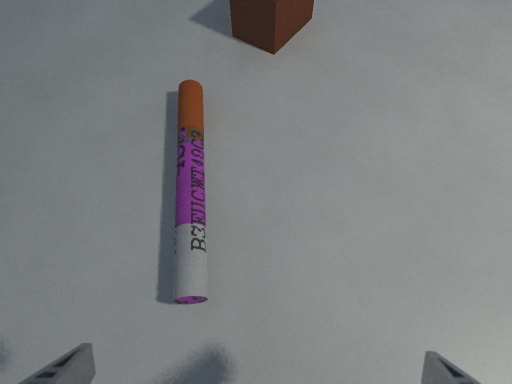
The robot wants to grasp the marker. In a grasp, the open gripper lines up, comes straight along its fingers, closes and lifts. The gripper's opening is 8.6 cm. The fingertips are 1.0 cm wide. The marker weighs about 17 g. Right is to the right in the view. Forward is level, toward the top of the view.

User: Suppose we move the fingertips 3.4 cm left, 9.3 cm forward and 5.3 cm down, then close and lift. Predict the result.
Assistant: It slips out of the fingers as they lift.

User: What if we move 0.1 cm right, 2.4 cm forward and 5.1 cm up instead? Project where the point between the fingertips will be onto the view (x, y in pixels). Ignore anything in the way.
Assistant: (257, 177)
